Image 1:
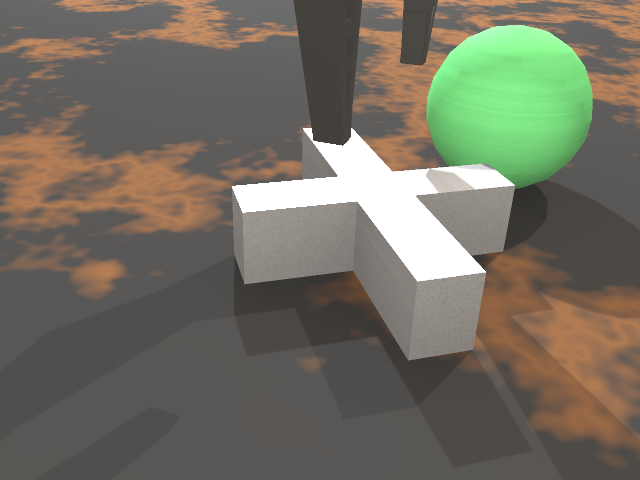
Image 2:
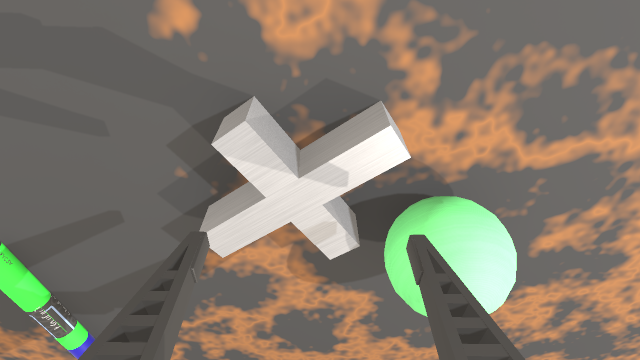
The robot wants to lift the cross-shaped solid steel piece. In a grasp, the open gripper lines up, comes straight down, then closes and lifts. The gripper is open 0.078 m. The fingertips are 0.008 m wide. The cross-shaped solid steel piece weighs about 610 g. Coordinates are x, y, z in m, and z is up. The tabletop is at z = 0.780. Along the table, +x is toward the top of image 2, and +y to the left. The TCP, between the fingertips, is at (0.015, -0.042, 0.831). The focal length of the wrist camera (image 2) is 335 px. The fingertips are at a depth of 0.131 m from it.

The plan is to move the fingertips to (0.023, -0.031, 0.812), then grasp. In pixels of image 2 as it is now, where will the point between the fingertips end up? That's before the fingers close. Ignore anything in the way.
(282, 195)

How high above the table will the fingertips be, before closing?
0.032 m

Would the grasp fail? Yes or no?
Yes

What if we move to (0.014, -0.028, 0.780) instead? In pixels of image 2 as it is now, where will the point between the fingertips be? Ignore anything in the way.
(282, 168)
